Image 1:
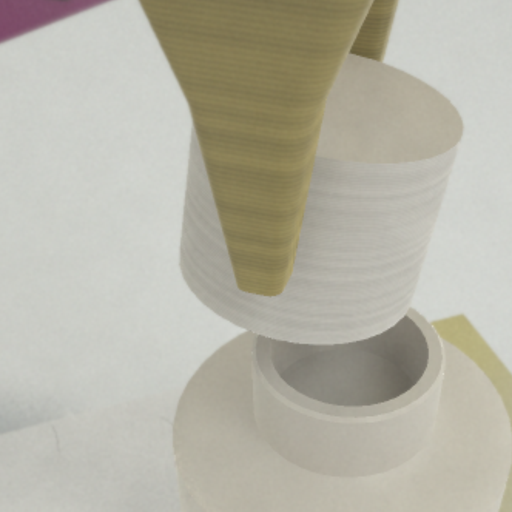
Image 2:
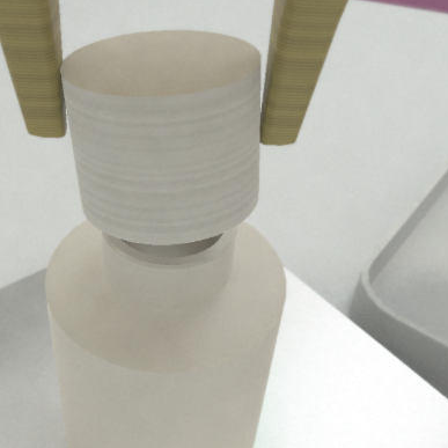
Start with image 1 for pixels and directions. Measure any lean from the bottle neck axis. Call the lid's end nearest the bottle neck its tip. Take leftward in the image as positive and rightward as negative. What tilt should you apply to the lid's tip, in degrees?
-8.4°

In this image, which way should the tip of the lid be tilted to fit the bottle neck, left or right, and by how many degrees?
Right, 8.4 degrees

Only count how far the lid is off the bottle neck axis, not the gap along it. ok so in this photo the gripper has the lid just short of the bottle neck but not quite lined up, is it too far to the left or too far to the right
too far to the left

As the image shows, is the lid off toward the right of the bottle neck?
No

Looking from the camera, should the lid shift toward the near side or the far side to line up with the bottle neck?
Near side

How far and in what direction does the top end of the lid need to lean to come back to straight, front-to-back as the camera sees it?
3.5° toward the camera

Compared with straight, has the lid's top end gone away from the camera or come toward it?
Away
